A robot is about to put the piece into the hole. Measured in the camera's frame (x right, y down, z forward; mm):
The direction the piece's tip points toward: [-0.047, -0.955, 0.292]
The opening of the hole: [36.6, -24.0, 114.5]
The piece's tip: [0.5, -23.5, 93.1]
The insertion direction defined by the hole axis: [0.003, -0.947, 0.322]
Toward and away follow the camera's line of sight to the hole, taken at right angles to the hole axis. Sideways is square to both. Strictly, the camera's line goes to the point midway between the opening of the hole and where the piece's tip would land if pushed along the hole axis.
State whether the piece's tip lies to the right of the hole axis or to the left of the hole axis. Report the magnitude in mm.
Left, 31.3 mm
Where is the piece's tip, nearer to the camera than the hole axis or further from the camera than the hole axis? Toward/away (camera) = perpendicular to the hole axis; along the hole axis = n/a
Nearer
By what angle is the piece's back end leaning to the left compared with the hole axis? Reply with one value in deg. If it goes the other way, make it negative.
-2
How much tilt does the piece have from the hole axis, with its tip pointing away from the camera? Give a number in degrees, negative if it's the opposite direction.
-2
